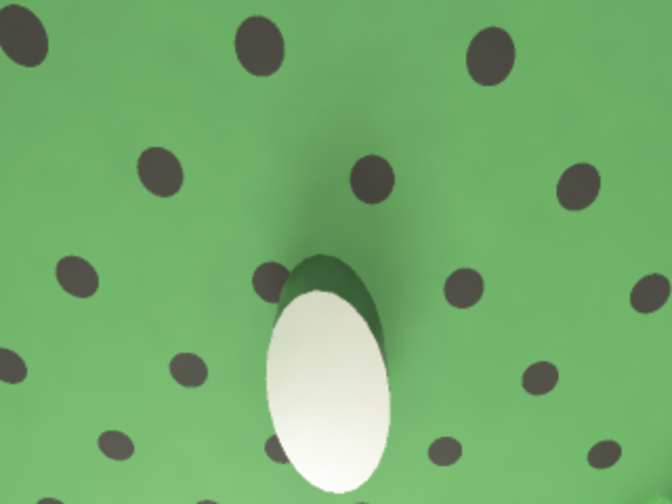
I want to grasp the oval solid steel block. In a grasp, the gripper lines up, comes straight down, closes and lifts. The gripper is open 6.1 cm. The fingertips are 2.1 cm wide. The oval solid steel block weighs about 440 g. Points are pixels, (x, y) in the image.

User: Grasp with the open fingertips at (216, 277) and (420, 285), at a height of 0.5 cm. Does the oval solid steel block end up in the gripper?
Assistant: Yes
